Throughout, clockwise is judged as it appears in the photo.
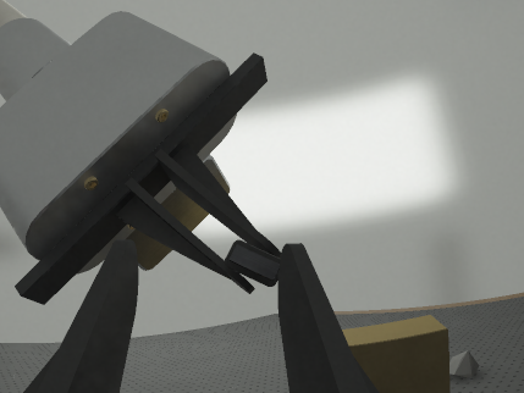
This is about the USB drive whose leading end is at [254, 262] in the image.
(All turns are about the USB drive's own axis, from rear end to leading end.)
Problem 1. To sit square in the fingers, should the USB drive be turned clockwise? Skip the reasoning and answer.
Yes

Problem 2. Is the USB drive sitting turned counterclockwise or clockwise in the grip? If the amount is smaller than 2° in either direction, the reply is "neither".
Counterclockwise
